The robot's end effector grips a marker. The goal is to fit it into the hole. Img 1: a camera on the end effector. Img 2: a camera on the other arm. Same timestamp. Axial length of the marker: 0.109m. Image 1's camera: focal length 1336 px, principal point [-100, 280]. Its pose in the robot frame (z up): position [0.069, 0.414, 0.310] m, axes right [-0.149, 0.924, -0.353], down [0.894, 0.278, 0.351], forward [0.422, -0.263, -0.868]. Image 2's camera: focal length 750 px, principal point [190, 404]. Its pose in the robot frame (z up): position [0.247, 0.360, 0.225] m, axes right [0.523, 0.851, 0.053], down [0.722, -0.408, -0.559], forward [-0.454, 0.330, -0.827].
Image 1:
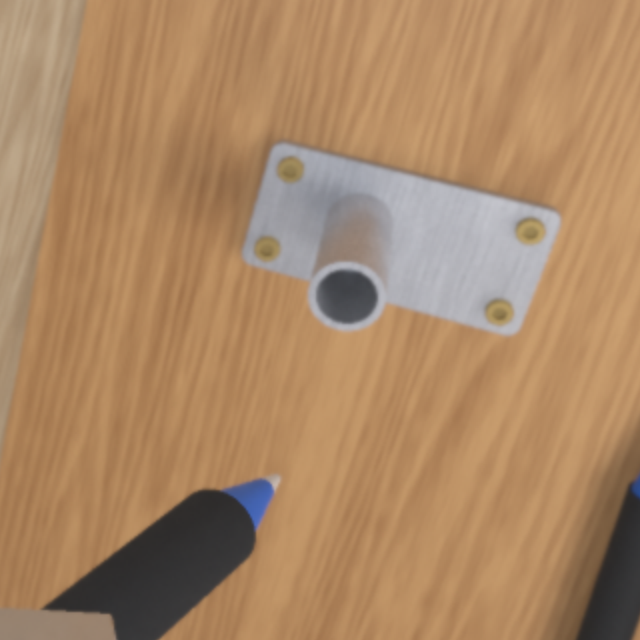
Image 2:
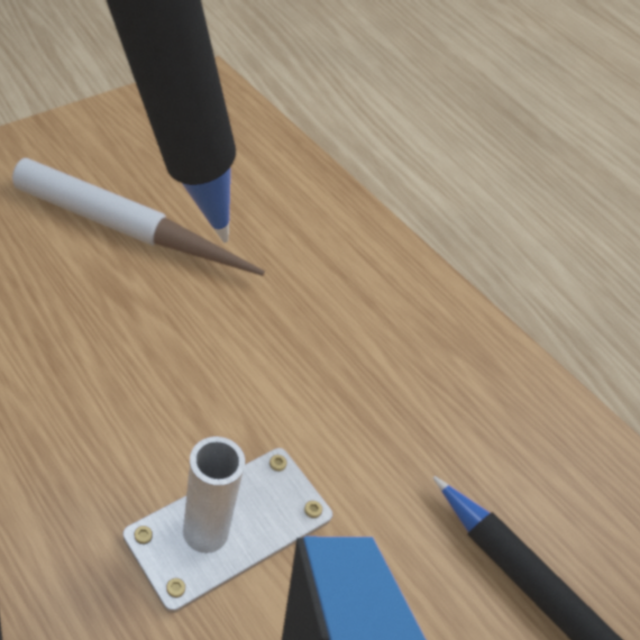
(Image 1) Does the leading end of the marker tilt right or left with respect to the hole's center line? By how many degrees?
17° right
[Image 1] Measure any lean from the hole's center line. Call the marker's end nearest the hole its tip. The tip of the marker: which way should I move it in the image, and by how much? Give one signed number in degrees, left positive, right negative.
17°
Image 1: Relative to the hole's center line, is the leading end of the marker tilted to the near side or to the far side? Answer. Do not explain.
far side
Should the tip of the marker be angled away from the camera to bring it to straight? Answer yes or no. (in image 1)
no
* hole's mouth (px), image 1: [346, 296]
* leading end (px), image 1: [276, 477]
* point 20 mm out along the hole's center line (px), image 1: [339, 335]
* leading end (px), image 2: [225, 240]
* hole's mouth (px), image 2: [217, 460]
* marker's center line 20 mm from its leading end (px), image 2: [201, 159]
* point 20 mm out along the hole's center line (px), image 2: [224, 420]
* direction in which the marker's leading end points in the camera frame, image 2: [0.23, 0.43, 0.87]
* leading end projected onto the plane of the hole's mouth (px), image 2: [197, 465]
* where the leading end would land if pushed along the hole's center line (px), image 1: [320, 282]
